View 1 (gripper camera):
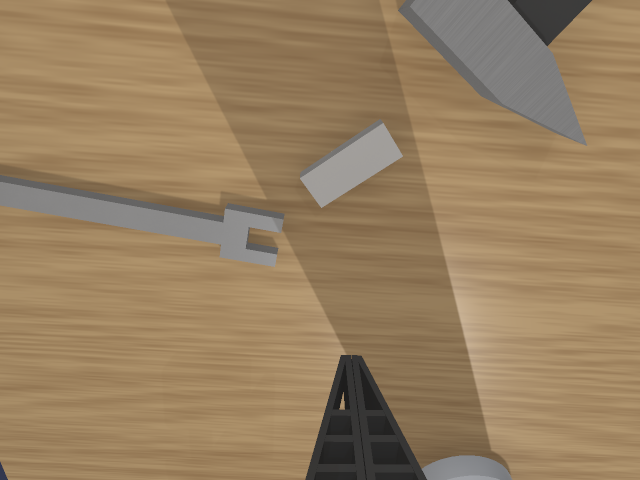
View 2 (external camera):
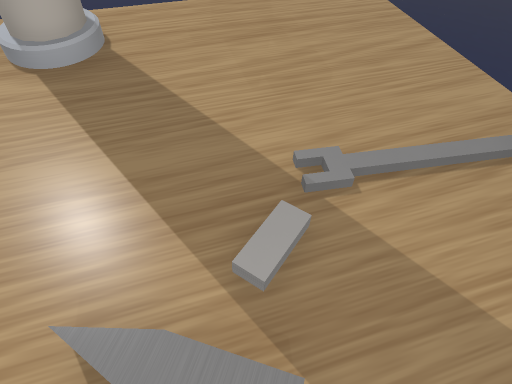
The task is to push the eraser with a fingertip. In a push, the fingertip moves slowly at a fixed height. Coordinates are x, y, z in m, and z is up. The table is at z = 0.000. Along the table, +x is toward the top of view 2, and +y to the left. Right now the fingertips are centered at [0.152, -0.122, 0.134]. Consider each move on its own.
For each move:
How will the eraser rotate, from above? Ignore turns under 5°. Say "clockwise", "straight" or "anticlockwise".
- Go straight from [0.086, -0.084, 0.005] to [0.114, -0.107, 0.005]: straight
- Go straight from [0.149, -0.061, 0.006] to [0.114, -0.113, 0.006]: anticlockwise
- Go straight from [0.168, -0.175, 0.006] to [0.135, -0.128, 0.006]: straight
